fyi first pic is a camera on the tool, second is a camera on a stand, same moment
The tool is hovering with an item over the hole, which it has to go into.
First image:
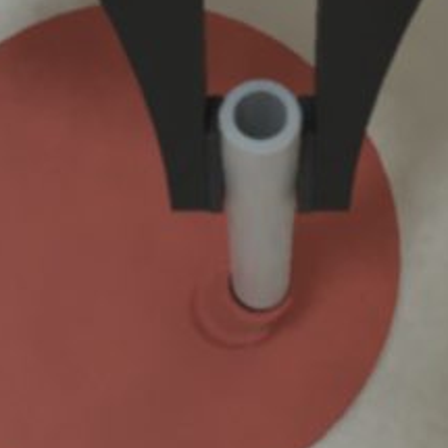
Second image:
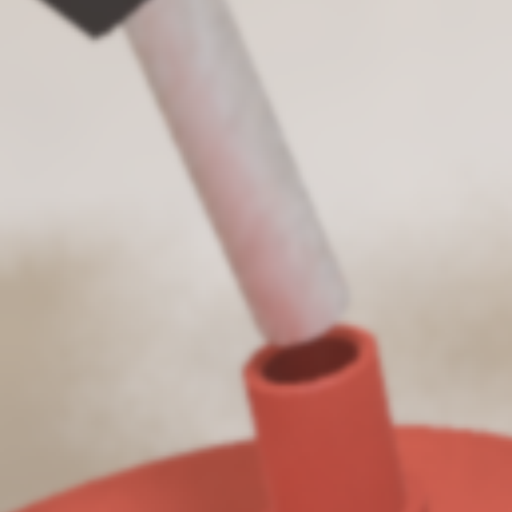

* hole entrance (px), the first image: (257, 283)
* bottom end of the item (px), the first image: (260, 281)
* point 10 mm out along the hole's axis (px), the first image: (268, 274)
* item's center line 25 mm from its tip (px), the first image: (260, 237)
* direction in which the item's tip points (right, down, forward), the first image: [0.00, 0.39, 0.92]
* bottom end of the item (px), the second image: (304, 310)
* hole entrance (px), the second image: (309, 355)
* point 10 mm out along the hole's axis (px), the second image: (292, 272)
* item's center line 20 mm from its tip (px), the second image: (241, 165)
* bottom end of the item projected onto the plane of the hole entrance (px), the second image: (313, 357)
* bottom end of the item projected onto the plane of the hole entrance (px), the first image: (254, 286)
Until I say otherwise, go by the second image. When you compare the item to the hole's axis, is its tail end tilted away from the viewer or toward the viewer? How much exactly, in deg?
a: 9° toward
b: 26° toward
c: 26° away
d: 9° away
a
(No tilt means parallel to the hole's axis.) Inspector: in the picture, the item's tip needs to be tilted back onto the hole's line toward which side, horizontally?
Left
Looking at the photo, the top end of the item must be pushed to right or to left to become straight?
right
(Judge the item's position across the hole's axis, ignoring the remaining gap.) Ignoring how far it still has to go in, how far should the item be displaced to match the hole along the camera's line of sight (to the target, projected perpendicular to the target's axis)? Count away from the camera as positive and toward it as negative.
+0.7 mm
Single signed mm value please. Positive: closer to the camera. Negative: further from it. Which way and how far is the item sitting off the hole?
0.7
